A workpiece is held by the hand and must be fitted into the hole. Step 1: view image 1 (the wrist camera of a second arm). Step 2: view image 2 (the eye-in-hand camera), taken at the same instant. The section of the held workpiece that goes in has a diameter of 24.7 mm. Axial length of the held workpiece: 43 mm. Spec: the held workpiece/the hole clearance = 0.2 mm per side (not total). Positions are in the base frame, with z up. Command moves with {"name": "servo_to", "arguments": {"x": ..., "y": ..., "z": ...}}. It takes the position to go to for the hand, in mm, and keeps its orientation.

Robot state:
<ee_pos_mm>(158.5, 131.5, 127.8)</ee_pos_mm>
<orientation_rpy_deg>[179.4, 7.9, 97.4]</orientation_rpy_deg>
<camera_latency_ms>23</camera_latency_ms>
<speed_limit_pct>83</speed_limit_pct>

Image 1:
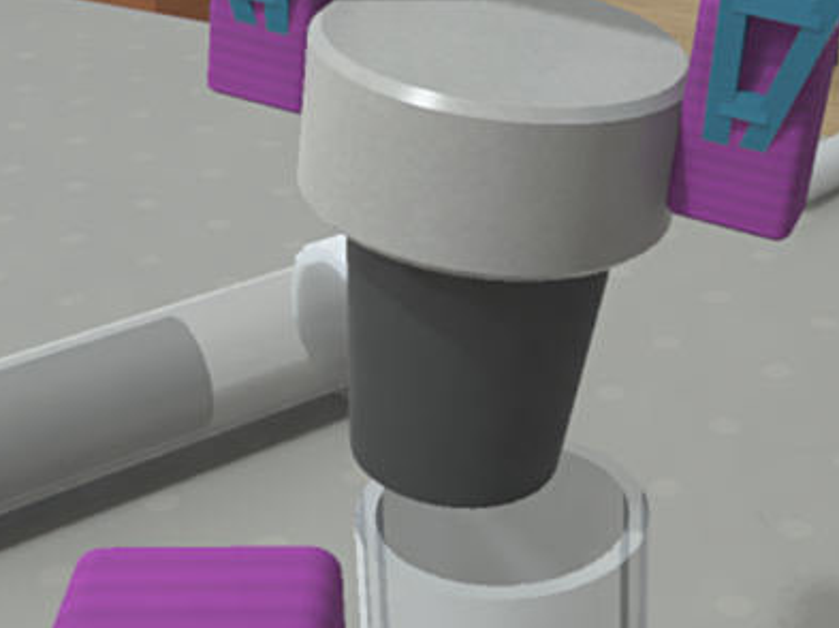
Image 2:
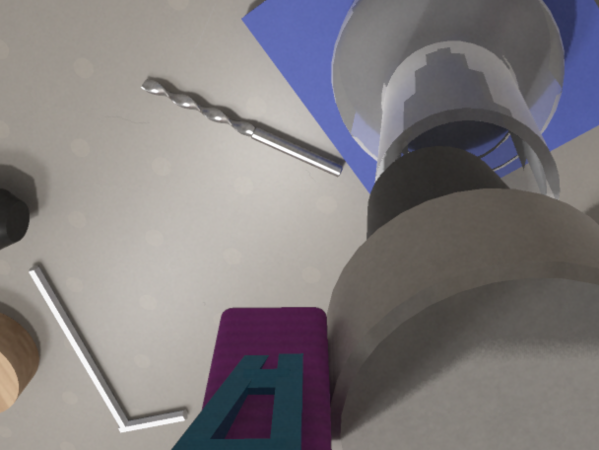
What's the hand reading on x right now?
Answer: 158.5
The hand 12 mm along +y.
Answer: {"name": "servo_to", "arguments": {"x": 158.5, "y": 143.5, "z": 127.8}}
